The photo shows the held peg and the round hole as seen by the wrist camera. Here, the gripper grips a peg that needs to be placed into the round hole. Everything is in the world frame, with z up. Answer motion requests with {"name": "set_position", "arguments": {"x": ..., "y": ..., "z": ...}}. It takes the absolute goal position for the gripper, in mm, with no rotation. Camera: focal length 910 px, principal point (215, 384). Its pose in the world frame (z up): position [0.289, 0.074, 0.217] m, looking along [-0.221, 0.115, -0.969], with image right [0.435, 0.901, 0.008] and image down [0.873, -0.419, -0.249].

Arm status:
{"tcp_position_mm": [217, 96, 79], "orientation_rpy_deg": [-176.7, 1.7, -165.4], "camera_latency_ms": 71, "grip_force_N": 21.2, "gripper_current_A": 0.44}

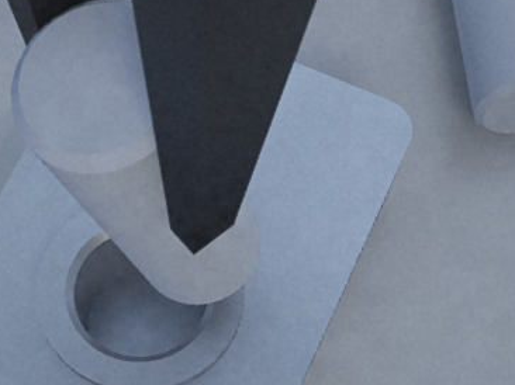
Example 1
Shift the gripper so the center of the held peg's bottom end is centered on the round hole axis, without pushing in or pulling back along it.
{"name": "set_position", "arguments": {"x": 216, "y": 81, "z": 79}}

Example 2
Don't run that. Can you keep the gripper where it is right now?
{"name": "set_position", "arguments": {"x": 217, "y": 96, "z": 79}}
